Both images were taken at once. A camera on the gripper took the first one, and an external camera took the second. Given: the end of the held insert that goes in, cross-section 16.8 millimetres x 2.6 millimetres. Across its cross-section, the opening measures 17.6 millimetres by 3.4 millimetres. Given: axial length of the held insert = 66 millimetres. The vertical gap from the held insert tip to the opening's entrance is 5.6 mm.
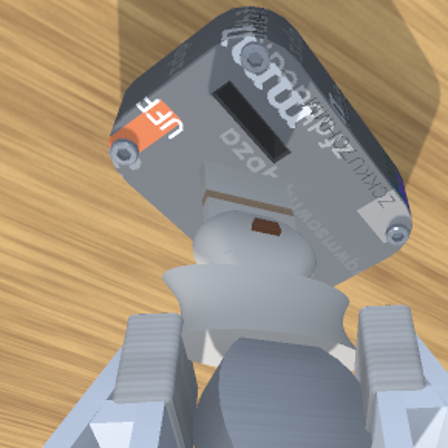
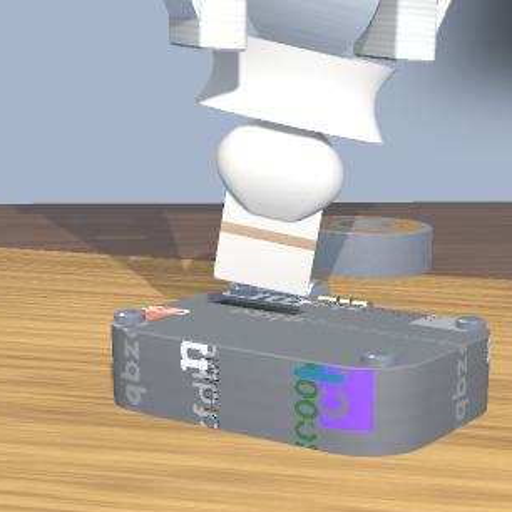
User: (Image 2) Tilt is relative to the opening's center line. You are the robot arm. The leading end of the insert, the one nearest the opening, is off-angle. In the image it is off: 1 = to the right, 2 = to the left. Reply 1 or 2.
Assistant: 2
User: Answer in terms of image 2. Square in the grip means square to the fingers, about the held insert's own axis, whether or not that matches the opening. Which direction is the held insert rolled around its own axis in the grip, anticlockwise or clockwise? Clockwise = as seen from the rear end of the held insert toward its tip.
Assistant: clockwise
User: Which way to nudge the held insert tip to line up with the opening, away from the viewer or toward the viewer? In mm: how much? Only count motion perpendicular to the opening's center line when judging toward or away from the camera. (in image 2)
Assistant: away, 8 mm
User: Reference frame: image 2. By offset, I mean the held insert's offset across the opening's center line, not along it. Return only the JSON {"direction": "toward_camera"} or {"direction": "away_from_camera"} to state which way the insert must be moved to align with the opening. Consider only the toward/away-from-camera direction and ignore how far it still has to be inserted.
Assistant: {"direction": "away_from_camera"}
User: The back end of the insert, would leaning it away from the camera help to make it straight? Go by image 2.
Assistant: Yes
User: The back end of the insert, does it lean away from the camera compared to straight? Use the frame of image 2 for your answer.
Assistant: No
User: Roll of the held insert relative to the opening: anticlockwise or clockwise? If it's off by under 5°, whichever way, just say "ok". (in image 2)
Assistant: anticlockwise
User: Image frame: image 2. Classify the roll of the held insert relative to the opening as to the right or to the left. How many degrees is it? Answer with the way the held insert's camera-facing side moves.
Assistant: right, 29°
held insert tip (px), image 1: x=243, y=174
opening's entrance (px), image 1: x=252, y=124
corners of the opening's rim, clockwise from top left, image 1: x=215, y=94, x=229, y=84, x=287, y=151, x=274, y=160
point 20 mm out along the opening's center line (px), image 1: x=249, y=184
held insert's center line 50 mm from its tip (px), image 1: x=280, y=399
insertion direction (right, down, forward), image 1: [-0.07, -0.70, 0.71]
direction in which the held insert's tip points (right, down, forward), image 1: [-0.20, -0.77, 0.61]
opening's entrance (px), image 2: x=259, y=306
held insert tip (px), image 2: x=260, y=285
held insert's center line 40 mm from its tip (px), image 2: x=299, y=59
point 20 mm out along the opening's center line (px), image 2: x=258, y=199
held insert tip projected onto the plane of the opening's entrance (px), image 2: x=260, y=315
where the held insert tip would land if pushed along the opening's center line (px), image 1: x=244, y=158
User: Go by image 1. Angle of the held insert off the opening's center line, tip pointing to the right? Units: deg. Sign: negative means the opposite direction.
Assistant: -8
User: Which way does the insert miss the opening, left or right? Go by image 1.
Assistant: left
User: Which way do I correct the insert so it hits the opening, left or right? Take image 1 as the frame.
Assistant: right
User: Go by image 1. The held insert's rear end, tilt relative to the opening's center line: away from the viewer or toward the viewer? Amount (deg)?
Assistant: away, 6°
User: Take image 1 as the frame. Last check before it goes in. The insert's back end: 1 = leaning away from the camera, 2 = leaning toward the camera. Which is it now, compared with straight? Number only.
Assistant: 1
